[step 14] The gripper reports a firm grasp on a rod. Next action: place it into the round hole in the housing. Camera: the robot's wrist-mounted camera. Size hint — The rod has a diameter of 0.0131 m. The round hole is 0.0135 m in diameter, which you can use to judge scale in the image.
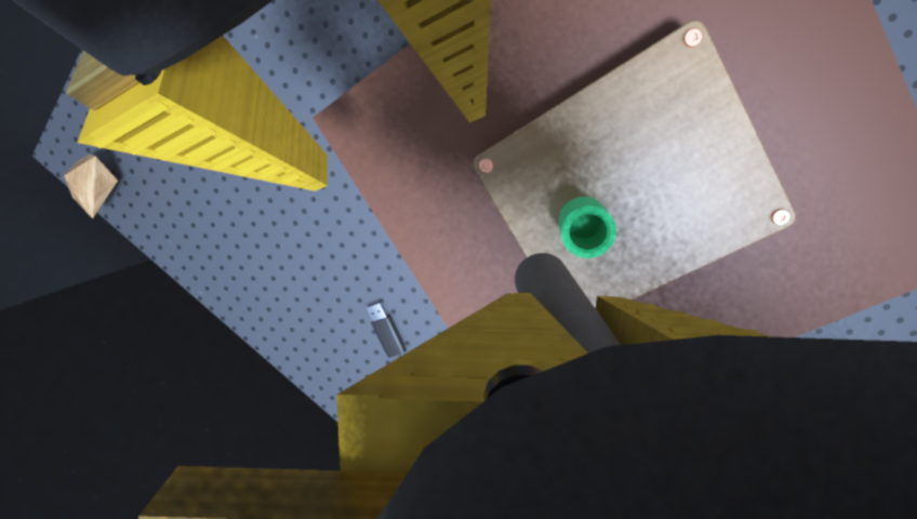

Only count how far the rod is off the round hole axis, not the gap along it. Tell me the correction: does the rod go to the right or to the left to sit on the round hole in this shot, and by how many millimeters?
To the right, 17.0 millimeters

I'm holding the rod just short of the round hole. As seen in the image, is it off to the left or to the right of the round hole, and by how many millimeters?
To the left, 17.0 mm

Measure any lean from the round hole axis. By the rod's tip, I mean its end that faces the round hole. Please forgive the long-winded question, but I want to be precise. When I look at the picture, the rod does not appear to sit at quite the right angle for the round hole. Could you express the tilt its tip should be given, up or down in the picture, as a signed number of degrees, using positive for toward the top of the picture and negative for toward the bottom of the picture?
-2°

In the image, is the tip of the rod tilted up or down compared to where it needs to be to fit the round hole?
up

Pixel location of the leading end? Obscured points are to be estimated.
(540, 276)

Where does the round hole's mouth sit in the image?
(588, 232)

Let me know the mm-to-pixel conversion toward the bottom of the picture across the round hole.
2.7

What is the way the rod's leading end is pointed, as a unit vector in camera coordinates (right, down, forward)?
[0.00, -0.31, 0.95]

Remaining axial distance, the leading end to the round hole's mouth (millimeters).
Hard to tell from nearly end-on: about 52 to 71 mm. A look from the side would help.

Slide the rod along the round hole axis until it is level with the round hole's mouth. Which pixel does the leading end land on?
(541, 227)
